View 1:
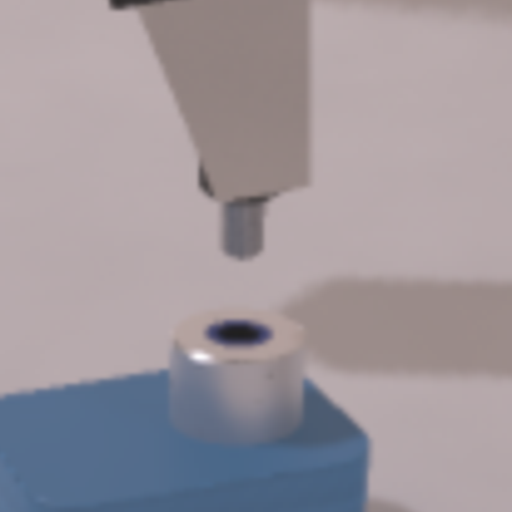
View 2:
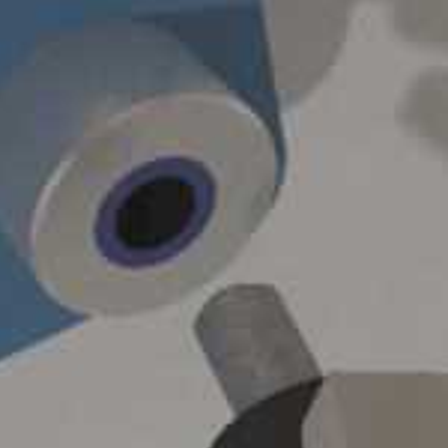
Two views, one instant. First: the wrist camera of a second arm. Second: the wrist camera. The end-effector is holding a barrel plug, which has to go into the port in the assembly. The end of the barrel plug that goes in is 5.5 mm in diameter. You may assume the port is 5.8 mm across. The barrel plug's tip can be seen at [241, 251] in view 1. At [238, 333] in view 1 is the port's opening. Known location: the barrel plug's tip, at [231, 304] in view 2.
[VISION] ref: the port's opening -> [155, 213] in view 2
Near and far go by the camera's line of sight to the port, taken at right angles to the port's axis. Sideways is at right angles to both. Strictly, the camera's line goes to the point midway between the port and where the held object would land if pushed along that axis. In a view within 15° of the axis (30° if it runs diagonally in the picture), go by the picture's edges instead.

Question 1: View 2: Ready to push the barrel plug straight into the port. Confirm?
Not yet. Tilt the barrel plug's rear end 10 deg right and 9 deg towards the camera, pivoting on its tip. Then push it straight in.
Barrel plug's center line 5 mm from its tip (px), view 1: [242, 219]
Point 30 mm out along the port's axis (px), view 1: [247, 113]
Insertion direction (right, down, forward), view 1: [0.04, 0.86, 0.51]
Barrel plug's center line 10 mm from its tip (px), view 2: [292, 423]
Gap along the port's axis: 11.6 mm
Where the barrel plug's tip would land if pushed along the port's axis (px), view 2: [154, 214]
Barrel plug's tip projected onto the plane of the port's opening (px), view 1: [238, 333]
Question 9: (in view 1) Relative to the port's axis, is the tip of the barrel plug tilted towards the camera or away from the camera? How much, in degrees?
Away, 13 deg
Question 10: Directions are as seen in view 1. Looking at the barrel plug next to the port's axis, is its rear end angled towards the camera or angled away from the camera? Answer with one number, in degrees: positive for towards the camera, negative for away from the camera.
13
